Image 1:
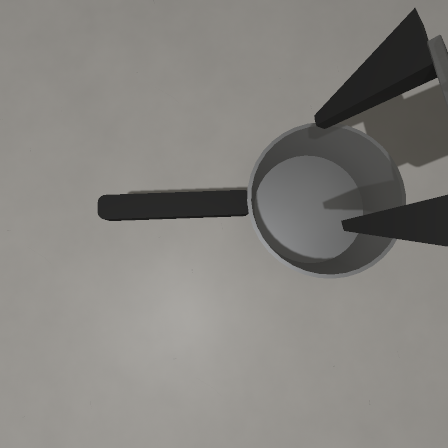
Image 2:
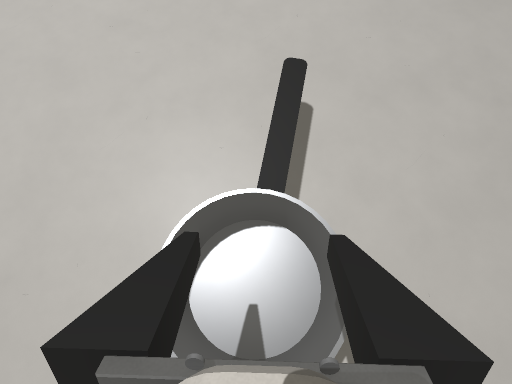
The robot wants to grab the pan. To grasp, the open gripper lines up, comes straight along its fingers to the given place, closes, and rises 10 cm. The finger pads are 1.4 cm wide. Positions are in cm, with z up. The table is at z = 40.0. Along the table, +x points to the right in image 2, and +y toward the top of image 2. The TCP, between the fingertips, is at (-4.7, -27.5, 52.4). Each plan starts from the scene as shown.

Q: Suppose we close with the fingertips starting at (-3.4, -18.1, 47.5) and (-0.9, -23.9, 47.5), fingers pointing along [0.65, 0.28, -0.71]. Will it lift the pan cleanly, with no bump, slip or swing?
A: No

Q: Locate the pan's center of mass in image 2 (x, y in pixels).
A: (255, 272)

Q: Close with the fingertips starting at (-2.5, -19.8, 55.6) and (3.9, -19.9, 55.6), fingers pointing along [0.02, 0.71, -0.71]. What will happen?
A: The fingers miss it, and close on air.

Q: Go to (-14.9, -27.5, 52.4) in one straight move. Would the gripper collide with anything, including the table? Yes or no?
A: No
